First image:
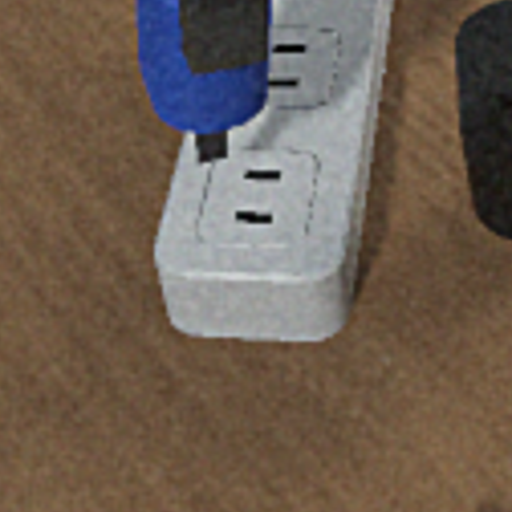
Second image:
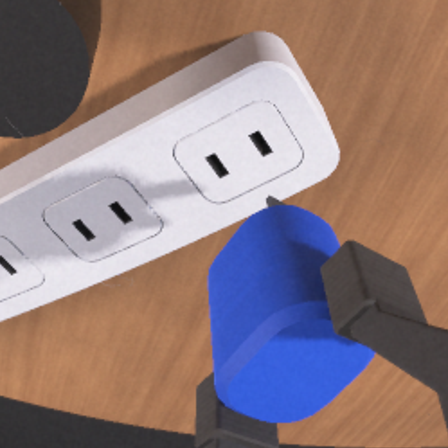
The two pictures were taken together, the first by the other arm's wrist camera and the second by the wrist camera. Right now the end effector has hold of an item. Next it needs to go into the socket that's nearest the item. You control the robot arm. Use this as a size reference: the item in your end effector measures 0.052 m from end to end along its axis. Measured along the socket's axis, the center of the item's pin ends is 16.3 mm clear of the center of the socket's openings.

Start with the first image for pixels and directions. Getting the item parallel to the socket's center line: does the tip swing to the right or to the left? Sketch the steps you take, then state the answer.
Tip at (203, 137)
10 mm back along its center line: (203, 104)
If it were straight, that would be at (197, 100)
The difference has a component of 5.2 px to the right
At about 5.0 px/mm, that's 5.2 / 5.0 = 1.0 mm
Its tail end leans asin(1.0 / 10) = 6° that way, so its tip points to the left
Answer: Right
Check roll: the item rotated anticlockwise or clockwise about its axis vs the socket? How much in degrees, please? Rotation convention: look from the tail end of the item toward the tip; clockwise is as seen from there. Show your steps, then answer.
Across its tip, its midline runs from (188, 140) to (218, 133)
Matched to the socket, that would run from (188, 135) to (218, 138)
So it's rolled about 26° anticlockwise
Answer: Anticlockwise, 26 degrees
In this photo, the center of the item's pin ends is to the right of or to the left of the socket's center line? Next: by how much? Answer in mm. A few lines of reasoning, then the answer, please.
Tip at (203, 137), socket at (258, 195)
Gap along the axis ≈ 16.3 mm
Pushed straight in, it lands at (213, 193)
Its miss has a component of 44.4 px to the left
Scale that way ≈ 4.7 px/mm
Offset = 44.4 / 4.7 = 9.4 mm
Answer: Left, 9.4 mm
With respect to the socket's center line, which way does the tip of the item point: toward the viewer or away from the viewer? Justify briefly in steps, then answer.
If it were straight, the item would be seen about 48° from end-on
It's seen about 41° from end-on
Its tail end leans 48 - 41 = 7° toward the viewer, so its tip points away from the viewer
Answer: Away
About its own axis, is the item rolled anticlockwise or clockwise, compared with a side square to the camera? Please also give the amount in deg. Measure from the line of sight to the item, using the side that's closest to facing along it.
Anticlockwise, 16 degrees
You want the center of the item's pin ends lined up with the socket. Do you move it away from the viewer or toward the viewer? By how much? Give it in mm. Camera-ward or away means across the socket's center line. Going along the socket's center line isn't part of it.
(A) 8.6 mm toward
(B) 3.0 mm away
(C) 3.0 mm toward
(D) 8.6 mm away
C
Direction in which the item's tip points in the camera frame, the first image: [-0.06, 0.58, 0.81]
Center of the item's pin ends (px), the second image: (262, 222)
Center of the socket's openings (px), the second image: (238, 155)
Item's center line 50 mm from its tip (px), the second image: (296, 368)
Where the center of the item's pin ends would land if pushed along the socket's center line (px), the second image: (256, 182)
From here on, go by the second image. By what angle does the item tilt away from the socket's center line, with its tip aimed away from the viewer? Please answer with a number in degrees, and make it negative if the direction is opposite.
+9
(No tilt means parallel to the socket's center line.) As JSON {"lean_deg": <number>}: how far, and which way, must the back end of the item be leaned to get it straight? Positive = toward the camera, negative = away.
{"lean_deg": -9}
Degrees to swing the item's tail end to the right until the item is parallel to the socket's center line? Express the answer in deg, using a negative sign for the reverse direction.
-2
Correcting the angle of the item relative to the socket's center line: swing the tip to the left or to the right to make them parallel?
Right
